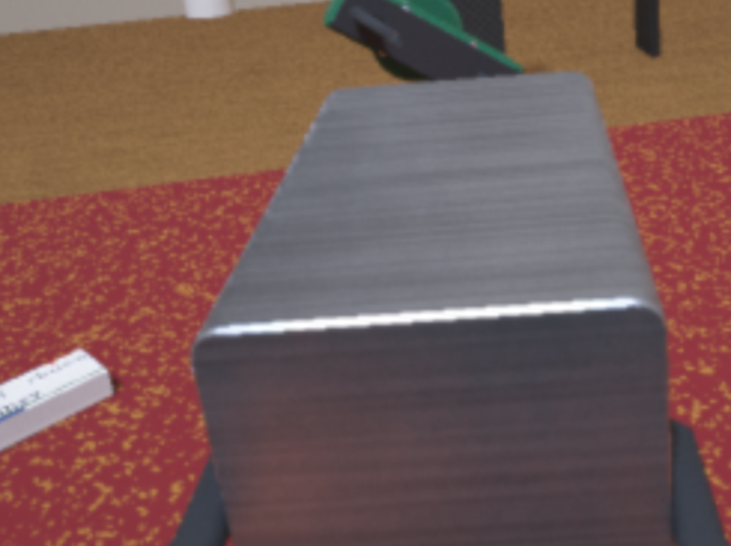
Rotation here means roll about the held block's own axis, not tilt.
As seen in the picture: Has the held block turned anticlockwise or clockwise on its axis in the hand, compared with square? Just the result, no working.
Anticlockwise
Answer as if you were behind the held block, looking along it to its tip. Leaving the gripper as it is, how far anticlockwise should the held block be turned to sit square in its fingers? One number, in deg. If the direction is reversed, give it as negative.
-5
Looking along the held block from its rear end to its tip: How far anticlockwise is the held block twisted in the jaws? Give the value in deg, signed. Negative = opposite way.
5
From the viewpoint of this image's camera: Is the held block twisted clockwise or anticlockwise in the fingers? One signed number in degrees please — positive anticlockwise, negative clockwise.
5
